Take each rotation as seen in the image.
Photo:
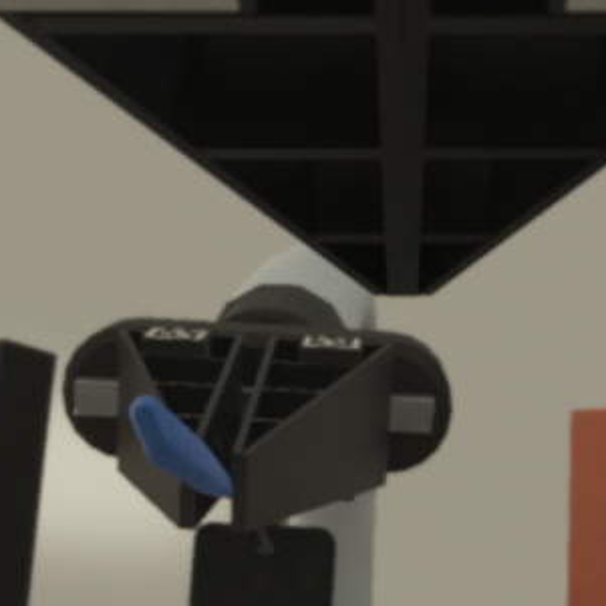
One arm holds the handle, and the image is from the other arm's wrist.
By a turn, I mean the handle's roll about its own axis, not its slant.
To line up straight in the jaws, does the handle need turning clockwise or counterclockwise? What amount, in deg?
Clockwise, 27.6°
